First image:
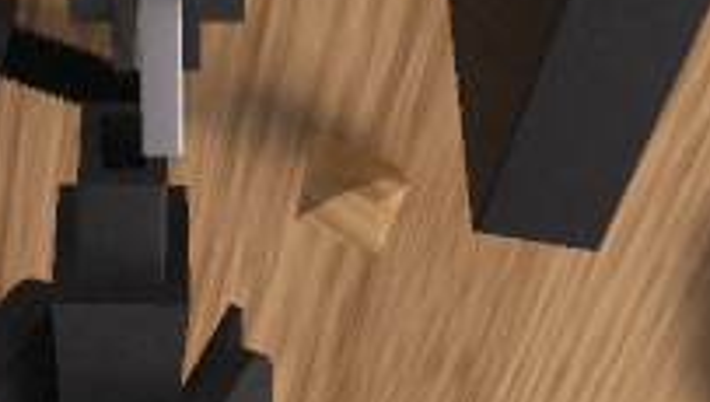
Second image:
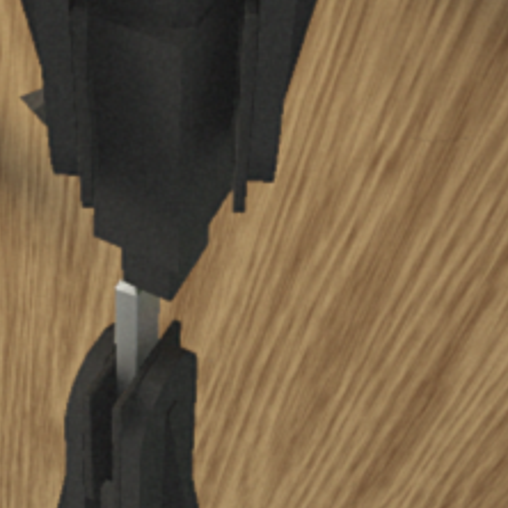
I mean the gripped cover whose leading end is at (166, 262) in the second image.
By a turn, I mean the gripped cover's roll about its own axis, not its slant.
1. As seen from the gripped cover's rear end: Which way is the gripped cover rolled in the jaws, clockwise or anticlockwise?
clockwise
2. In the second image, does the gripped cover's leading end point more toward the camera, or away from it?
away
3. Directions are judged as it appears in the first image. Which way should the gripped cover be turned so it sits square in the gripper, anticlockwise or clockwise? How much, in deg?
clockwise, 26°
